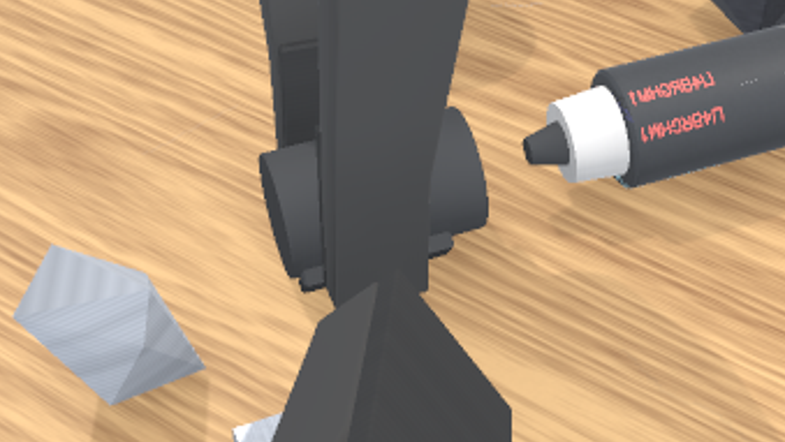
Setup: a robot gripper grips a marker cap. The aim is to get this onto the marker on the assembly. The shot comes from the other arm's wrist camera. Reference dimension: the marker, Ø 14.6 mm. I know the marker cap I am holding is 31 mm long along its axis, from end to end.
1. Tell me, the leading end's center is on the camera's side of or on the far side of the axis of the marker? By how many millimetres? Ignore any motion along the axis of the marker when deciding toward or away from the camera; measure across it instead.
0.6 mm to the far side
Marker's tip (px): [527, 151]
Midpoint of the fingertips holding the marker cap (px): [350, 230]
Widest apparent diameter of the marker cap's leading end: 125 px
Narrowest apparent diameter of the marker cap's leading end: 28 px
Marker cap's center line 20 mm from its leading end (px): [343, 198]
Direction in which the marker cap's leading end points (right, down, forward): [0.93, -0.23, 0.29]
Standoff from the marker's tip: 9.6 mm
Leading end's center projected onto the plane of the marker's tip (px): [526, 151]
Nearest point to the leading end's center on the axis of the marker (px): [469, 166]
